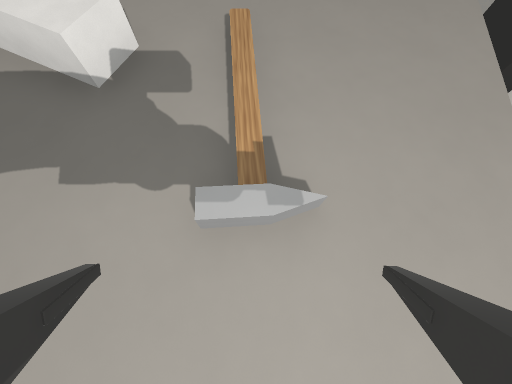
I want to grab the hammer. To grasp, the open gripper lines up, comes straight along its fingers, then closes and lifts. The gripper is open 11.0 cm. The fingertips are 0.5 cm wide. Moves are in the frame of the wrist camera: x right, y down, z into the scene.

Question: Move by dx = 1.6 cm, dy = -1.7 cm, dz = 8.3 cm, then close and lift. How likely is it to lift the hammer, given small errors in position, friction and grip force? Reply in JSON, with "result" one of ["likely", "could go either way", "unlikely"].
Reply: {"result": "unlikely"}

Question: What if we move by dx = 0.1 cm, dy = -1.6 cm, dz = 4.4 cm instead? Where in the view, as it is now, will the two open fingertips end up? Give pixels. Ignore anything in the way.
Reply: (152, 215) and (343, 218)

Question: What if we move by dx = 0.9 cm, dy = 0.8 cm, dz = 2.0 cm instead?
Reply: (147, 272) and (378, 273)

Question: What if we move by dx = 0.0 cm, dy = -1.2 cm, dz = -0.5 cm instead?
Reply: (91, 241) and (389, 243)

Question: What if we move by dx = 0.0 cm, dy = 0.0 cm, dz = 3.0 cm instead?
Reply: (139, 249) and (352, 251)

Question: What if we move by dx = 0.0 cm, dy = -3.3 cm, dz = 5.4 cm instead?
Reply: (157, 185) and (337, 188)

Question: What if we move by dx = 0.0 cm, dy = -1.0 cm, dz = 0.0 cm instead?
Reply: (100, 243) and (382, 246)
